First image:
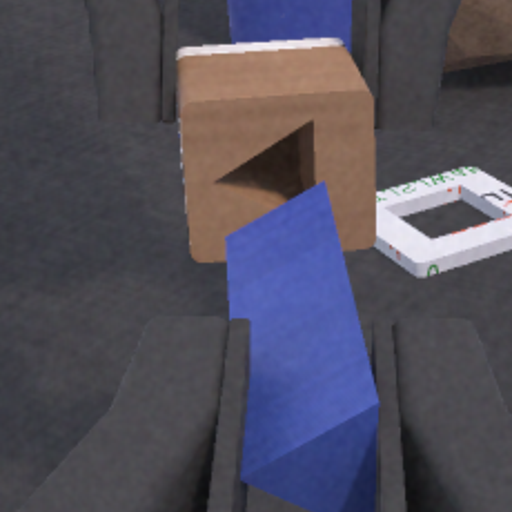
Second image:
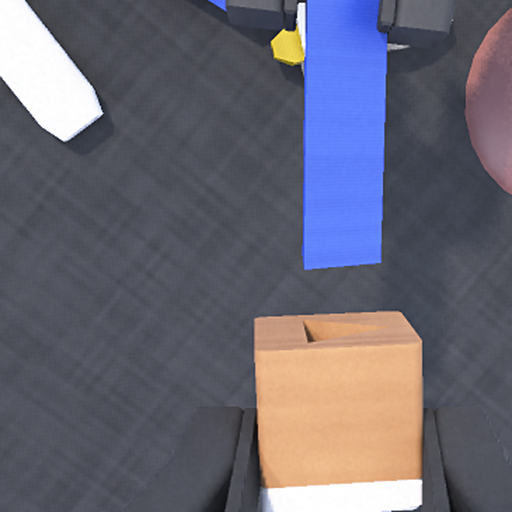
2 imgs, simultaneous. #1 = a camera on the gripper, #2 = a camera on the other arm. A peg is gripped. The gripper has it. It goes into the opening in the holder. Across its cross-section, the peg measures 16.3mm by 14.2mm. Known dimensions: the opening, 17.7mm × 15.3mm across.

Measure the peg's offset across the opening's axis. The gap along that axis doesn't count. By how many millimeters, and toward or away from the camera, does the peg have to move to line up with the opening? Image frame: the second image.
4.4 mm toward the camera.
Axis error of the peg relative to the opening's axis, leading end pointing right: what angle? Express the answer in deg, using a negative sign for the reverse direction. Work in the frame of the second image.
-3
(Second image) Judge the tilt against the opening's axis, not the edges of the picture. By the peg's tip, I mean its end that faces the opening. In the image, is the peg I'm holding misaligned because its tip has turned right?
No
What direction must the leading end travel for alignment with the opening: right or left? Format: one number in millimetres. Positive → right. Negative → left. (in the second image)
0.4
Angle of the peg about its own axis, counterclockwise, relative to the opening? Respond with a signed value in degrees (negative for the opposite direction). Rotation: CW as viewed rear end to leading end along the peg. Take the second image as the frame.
-2
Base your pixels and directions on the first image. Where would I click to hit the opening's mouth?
(281,177)
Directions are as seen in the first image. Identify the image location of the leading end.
(291,234)
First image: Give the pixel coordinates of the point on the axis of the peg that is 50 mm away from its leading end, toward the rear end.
(321,414)
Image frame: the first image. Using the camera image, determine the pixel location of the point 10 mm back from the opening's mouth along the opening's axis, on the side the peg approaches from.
(288,202)
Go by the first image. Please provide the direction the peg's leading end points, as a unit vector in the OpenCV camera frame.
[-0.11, -0.34, 0.93]
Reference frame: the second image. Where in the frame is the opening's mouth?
(333,329)
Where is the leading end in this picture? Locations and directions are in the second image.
(329,262)
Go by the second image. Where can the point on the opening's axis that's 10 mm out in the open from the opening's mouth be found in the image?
(331,274)
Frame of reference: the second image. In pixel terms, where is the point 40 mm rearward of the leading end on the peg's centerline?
(333,33)
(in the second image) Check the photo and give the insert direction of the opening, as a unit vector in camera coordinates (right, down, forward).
[0.02, 0.98, 0.20]
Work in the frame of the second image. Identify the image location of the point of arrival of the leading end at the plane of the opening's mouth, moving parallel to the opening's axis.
(330,324)
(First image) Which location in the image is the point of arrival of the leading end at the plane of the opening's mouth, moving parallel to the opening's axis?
(283,204)
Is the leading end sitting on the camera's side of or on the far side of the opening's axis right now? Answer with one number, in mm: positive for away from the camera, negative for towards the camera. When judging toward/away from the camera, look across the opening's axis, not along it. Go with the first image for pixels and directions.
4.3
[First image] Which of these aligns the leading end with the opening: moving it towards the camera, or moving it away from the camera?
towards
